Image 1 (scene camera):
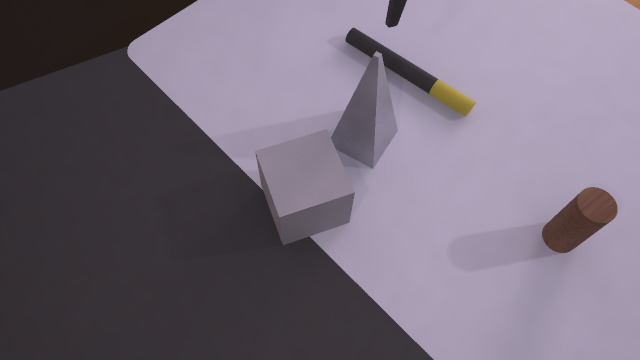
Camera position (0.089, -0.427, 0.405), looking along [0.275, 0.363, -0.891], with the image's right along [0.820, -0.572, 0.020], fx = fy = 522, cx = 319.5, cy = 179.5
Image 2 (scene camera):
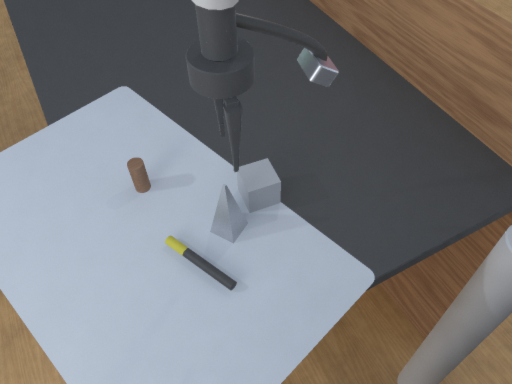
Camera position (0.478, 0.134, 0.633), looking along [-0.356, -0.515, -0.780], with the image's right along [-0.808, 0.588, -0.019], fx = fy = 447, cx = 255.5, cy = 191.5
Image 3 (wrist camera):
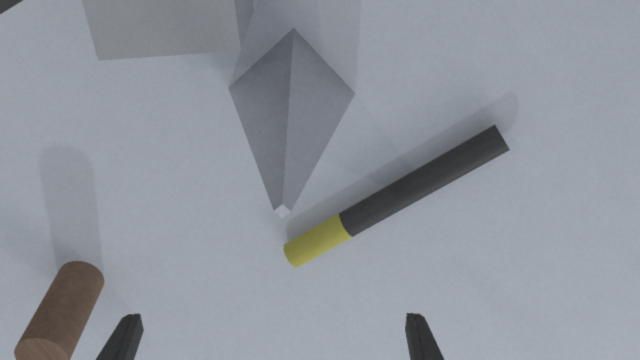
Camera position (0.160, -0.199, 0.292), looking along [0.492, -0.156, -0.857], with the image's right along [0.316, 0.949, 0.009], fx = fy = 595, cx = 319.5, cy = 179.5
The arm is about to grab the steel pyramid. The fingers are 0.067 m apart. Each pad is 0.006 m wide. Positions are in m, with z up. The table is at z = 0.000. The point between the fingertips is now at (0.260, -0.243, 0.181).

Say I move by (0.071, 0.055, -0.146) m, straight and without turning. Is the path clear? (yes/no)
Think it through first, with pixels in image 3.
Path of the gripper's tip: (274, 320) to (440, 186)
Height above the table: 0.181 m to 0.035 m
Nothing is in the way.
Answer: yes

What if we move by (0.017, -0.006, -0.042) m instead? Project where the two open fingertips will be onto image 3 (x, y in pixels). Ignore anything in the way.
(181, 270) and (384, 269)

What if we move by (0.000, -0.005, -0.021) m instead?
(144, 273) and (378, 273)
